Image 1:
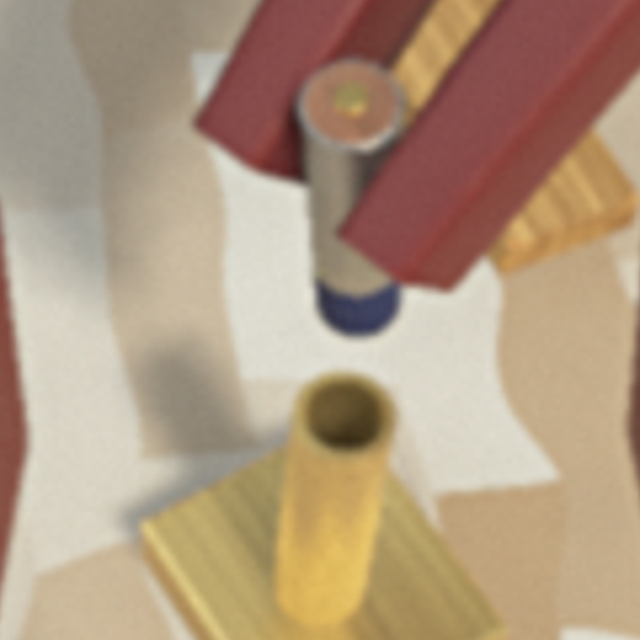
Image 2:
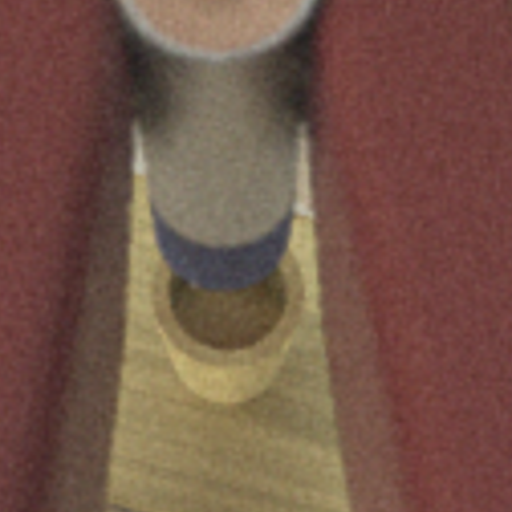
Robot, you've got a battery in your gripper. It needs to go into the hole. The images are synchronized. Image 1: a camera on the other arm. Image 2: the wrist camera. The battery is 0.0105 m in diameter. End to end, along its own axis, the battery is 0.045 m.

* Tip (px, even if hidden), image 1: [358, 301]
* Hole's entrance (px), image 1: [344, 415]
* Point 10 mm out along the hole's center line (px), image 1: [350, 377]
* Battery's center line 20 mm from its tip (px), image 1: [355, 219]
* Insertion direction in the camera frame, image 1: [-0.02, 0.51, 0.86]
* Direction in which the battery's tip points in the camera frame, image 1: [0.08, 0.42, 0.91]
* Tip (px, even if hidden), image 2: [222, 225]
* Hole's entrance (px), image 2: [227, 291]
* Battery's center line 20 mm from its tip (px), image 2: [220, 131]
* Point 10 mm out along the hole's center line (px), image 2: [227, 276]
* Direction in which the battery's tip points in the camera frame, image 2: [0.06, 0.40, 0.92]
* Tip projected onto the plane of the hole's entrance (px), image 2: [223, 277]
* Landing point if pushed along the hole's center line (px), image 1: [340, 423]
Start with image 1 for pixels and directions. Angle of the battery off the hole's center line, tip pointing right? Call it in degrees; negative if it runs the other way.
+5
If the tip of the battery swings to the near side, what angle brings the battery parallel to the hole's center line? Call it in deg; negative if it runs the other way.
+7
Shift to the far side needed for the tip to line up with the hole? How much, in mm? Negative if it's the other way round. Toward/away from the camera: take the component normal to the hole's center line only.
+1.3
